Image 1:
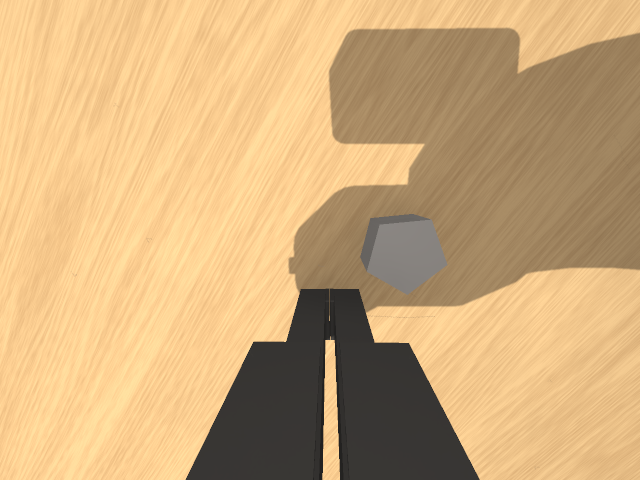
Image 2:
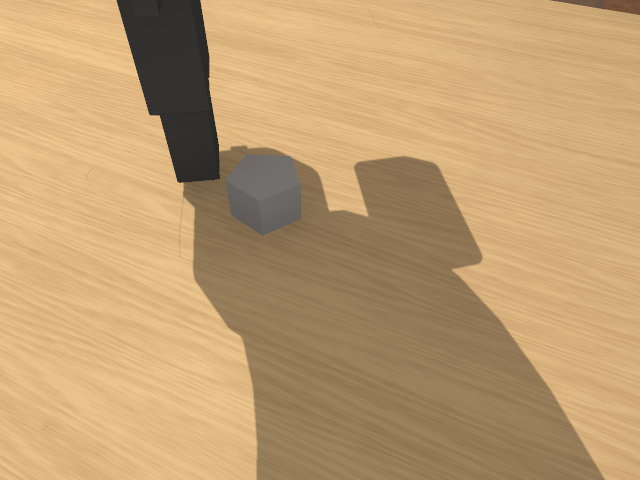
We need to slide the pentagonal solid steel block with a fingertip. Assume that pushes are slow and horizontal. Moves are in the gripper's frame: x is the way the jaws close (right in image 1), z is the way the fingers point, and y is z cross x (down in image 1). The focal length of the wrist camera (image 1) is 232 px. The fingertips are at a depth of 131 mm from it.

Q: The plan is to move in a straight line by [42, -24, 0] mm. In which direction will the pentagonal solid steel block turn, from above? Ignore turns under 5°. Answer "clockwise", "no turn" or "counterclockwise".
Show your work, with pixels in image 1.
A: The push goes from [329, 306] to [407, 266].
In image 1, it goes mostly right.
The center of mass is at [398, 249]. Projected to the push's height, it's at [395, 246].
The push's line passes below the center of mass.
Pushing right, below the center of mass, turns it counterclockwise.
Answer: counterclockwise

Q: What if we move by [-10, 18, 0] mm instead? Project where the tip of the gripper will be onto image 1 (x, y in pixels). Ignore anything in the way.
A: [313, 335]
